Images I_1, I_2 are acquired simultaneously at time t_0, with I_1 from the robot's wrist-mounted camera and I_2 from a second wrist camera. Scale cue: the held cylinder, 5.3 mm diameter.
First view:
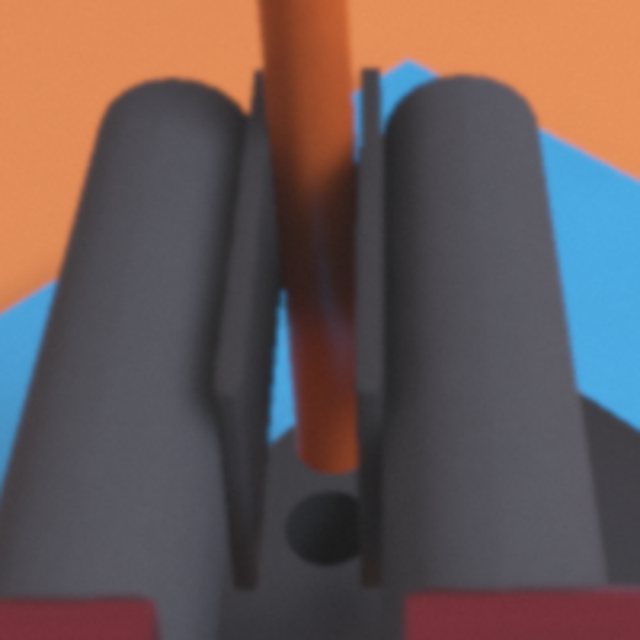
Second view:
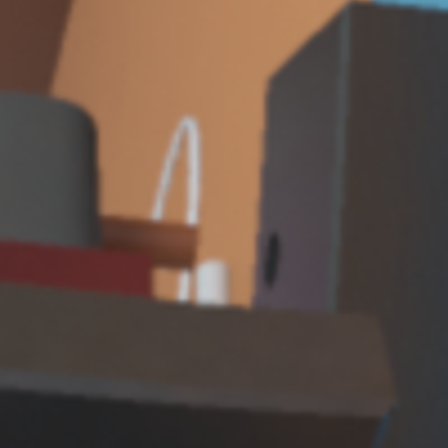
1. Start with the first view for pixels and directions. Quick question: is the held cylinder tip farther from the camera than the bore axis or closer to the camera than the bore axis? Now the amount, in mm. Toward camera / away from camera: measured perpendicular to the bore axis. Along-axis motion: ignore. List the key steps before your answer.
The first view: tip at [334, 444], bore at [329, 527]
The second view: tip at [194, 248], bore at [272, 260]
Let g be the gap along the axis, d the offset away from the first view's camera, and s the offset to the right in the first view
s ≈ 0.6 mm
In the first view it looks 5.4 mm out along the axis: 0.61 g + 0.79 d = 5.4
In the second view it looks 8.4 mm out along the axis: 0.97 g + 0.19 d - 0.13 s = 8.4
Solving: g = 8.7 mm, d = 0.1 mm
=> Farther, 0.1 mm
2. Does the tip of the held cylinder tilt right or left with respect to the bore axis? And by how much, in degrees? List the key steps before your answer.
Tip at [334, 444]
30 mm back along its center line: [308, 78]
If it were straight, that would be at [319, 93]
The difference has a component of 11.0 px left
At about 17.08 px/mm, that's 11.0 / 17.08 = 0.6 mm
Its rear end leans asin(0.6 / 30) = 1° that way, so its tip points right
=> Right, 1 deg
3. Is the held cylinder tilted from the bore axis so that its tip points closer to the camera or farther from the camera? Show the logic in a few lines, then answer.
Tip at [334, 444]
30 mm back along its center line: [308, 78]
If it were straight, that would be at [319, 93]
The difference has a component of 15.7 px farther from the camera
At about 10.0 px/mm, that's 15.7 / 10.0 = 1.6 mm
Its rear end leans asin(1.6 / 30) = 3° that way, so its tip points closer to the camera
=> Closer
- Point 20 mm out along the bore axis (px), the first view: [319, 326]
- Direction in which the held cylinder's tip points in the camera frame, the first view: [0.02, 0.87, 0.48]
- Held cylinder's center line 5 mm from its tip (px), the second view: [148, 243]
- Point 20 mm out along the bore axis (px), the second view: [89, 243]
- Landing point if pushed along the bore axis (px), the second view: [273, 255]
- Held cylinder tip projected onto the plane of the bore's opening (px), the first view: [338, 525]
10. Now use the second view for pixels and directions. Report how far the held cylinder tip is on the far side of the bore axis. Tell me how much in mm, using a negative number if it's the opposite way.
-0.3
